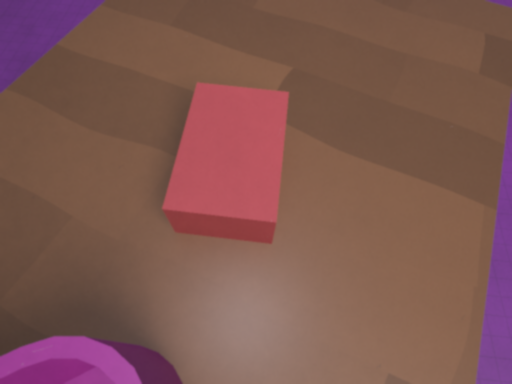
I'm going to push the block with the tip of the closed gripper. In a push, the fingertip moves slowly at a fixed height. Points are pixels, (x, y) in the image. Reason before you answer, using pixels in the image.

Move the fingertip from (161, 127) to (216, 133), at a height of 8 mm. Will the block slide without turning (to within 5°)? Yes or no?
Center of mass: (233, 160)
Looking along the push, its line passes 23 mm left of the center of mass.
Pushing on the left turns it clockwise.
Answer: No
